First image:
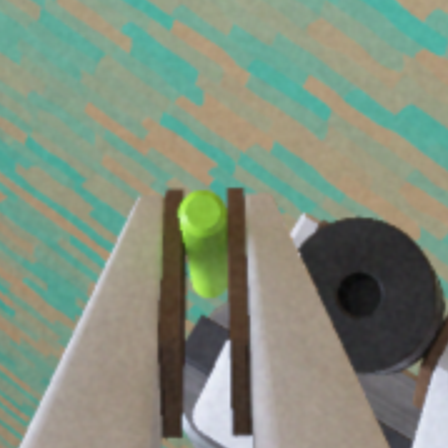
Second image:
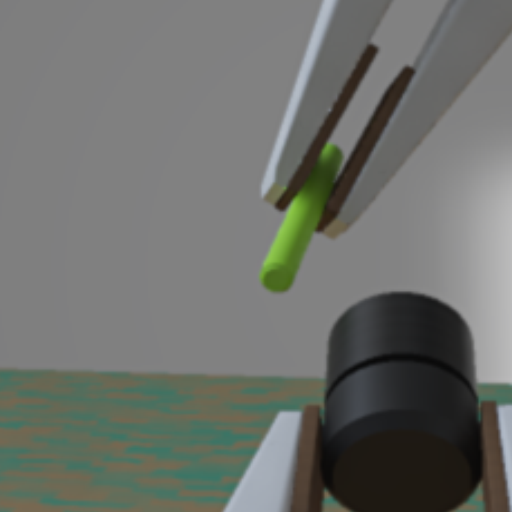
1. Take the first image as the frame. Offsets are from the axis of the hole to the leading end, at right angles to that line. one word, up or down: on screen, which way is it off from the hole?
up
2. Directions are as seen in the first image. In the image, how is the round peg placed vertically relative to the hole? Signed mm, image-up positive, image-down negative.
+1.6 mm
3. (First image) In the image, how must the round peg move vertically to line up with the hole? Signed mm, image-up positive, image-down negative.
-1.6 mm
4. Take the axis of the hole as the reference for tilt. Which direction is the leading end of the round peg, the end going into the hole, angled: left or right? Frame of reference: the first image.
left
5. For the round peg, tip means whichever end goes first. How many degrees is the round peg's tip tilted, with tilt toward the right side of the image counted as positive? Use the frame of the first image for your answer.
-11°
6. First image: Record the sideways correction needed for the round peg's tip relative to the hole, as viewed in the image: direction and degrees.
Right, 11°
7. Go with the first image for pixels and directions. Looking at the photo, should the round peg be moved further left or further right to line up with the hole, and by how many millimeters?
Further right, 18.0 mm
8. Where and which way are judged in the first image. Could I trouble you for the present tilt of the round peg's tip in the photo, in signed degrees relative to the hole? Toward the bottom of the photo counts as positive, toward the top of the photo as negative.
+4°
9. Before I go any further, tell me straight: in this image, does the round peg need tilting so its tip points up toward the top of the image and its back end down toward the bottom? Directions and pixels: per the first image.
Yes
